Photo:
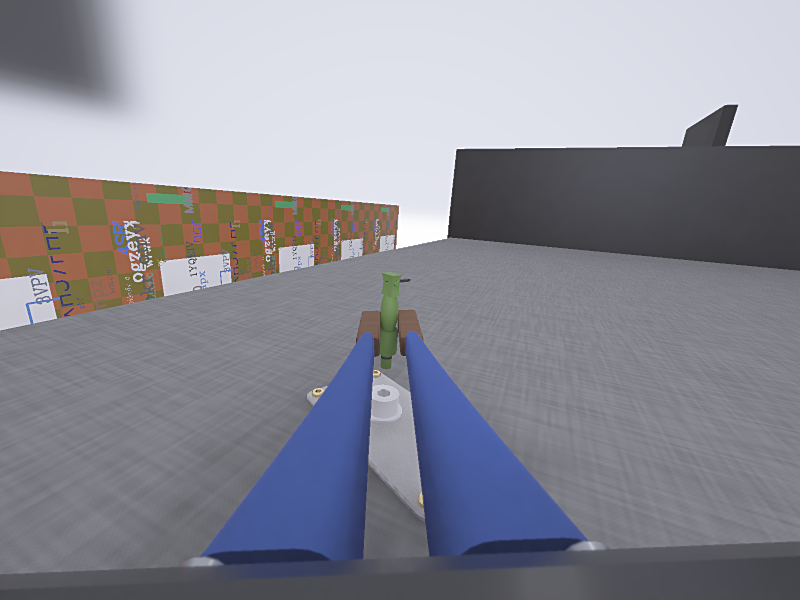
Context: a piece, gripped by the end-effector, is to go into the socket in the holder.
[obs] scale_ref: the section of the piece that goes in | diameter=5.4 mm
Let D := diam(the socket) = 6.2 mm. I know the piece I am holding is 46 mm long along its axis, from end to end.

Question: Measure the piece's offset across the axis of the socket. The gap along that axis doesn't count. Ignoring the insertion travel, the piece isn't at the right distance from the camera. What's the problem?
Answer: It's too far from the camera.
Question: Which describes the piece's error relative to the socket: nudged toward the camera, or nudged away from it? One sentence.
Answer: It's nudged away from the camera.
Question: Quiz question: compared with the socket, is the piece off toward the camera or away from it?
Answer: Away from it
